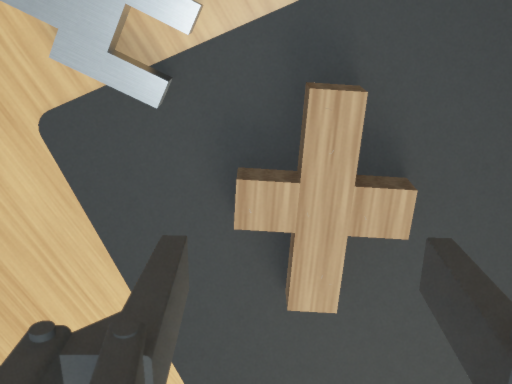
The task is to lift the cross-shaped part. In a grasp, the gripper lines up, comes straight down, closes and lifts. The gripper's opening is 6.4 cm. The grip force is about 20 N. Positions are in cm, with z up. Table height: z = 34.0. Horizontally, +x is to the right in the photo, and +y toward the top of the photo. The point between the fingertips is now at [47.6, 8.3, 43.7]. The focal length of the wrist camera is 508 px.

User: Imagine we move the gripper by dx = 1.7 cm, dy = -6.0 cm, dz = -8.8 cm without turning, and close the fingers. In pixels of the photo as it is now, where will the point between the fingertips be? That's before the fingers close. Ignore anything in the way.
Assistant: [320, 286]

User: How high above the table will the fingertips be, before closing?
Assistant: 0.9 cm

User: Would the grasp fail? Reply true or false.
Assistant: false

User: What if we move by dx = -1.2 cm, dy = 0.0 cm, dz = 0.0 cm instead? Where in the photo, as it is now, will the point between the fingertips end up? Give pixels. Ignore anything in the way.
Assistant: [260, 263]

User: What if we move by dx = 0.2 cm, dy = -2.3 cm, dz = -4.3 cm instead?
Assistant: [297, 264]

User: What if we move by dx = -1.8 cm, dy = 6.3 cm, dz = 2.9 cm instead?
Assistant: [231, 27]

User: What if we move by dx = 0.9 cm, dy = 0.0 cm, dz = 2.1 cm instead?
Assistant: [352, 308]
